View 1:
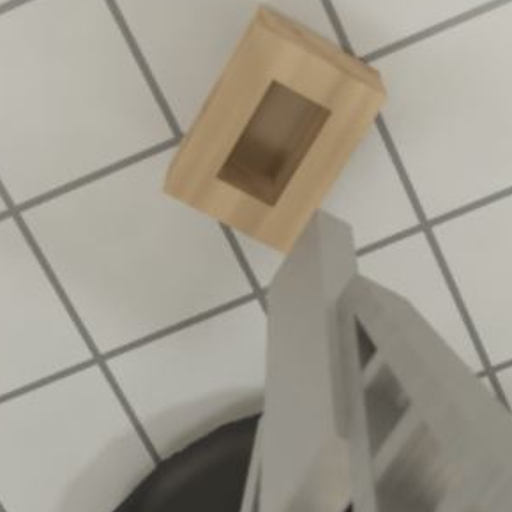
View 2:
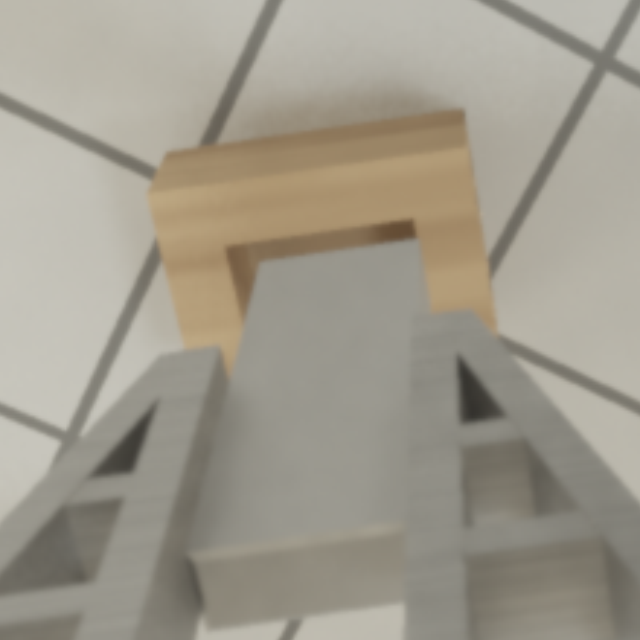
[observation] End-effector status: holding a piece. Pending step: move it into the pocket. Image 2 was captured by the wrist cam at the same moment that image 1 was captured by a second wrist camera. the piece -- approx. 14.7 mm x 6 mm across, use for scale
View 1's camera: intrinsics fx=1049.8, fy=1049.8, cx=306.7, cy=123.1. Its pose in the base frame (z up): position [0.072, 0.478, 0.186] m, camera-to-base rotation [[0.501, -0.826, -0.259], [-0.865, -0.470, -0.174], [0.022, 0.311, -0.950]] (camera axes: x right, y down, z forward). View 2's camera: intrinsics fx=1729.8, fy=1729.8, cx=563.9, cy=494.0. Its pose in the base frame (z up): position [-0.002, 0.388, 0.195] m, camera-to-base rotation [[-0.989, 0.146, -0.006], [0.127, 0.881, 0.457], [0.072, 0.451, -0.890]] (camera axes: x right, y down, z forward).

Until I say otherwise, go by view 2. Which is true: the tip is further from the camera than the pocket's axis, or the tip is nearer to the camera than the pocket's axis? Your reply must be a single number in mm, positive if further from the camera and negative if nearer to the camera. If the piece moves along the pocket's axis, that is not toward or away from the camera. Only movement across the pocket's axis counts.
-10.0

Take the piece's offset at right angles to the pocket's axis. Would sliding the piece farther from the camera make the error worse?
No

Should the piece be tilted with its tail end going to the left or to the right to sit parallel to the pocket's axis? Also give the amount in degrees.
0°

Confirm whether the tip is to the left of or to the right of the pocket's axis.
right

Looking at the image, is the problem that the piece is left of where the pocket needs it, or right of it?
It's right of it.

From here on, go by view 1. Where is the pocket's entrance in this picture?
(273, 144)

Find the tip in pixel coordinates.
(309, 253)

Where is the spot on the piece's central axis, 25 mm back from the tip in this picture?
(313, 337)

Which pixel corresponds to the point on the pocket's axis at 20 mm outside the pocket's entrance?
(272, 187)

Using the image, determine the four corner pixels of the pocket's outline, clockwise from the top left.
(273, 78), (332, 111), (273, 208), (215, 177)

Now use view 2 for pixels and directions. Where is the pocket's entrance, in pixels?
(329, 283)

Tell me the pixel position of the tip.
(345, 278)

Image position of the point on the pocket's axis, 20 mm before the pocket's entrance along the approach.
(319, 353)

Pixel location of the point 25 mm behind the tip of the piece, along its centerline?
(333, 385)

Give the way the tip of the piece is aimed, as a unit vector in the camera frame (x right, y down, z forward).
[-0.07, -0.45, 0.89]

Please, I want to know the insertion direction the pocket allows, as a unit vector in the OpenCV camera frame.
[-0.07, -0.45, 0.89]

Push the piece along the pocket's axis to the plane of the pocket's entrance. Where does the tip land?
(355, 196)

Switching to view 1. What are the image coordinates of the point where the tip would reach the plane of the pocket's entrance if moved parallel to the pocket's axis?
(305, 190)
